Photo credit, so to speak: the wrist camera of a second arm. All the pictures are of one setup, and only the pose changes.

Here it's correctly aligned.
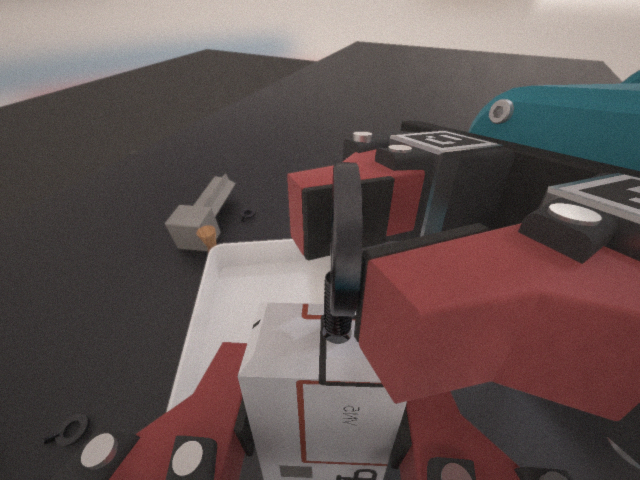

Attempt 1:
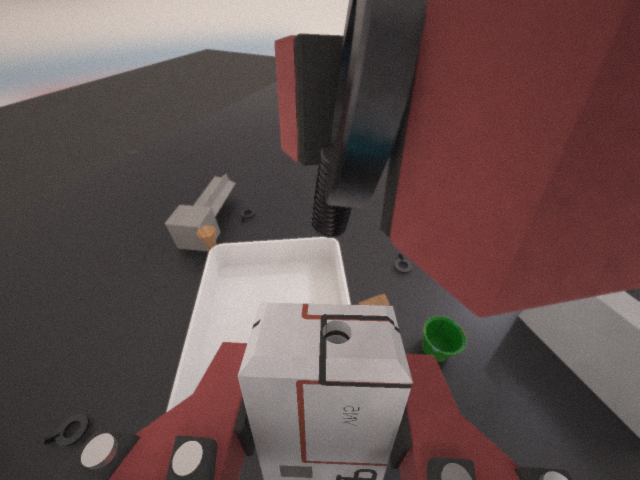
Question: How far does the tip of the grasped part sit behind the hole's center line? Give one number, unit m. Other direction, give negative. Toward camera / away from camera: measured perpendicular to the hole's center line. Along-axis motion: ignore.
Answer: -0.0010
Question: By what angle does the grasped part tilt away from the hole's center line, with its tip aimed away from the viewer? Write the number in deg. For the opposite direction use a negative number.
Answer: 18
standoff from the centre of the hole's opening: 0.0222 m

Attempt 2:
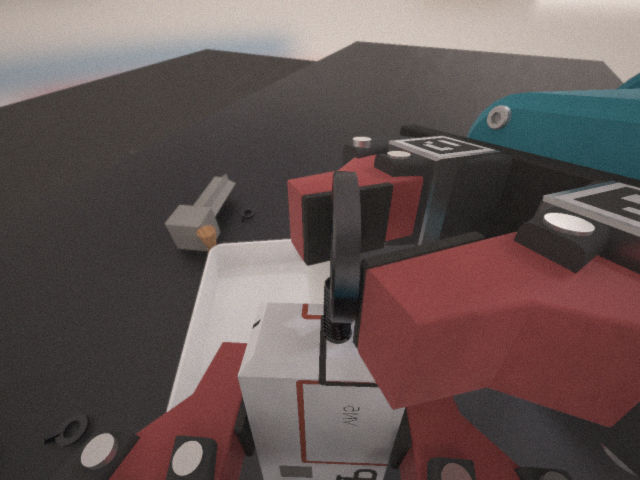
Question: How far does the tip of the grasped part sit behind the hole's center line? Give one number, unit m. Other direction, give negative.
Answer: 0.0000
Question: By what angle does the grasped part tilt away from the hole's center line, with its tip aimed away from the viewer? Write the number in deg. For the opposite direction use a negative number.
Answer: 0
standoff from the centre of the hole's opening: 0.0002 m

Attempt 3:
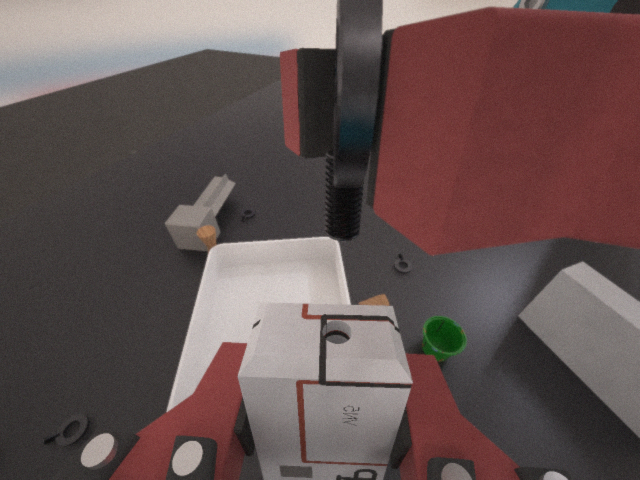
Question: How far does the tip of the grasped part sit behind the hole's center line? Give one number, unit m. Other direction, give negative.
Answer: 0.0000
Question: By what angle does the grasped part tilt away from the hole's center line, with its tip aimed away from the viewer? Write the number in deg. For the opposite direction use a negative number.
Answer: 0
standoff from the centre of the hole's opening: 0.0205 m
